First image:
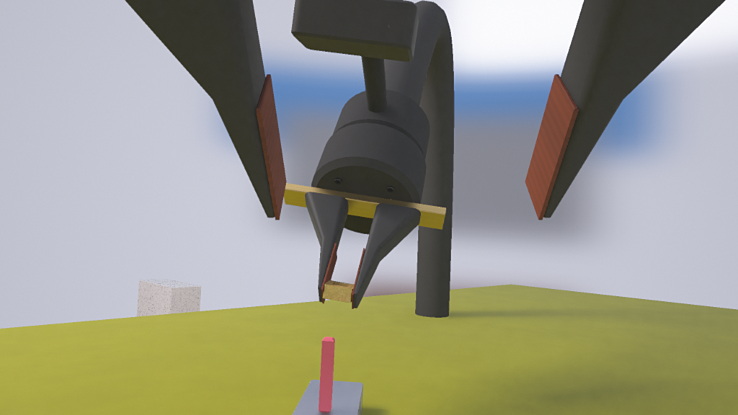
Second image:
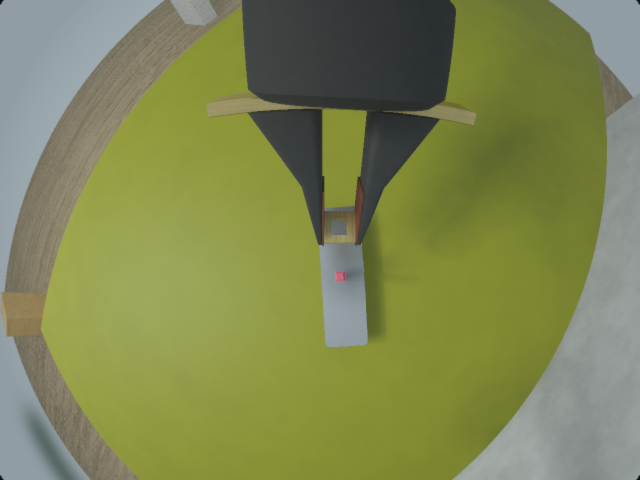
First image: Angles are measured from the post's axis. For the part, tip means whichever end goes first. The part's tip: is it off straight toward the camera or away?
Away, by 4°.

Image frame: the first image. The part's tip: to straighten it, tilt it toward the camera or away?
Toward, by 4°.

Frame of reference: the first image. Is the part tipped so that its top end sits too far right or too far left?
right

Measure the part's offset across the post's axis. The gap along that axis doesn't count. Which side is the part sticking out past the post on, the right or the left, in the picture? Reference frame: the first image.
right

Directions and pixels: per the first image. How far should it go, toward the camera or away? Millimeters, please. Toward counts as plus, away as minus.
+26.0 mm

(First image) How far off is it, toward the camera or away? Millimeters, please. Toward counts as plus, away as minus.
-26.0 mm

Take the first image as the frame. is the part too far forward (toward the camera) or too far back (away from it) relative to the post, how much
too far back, 26.0 mm
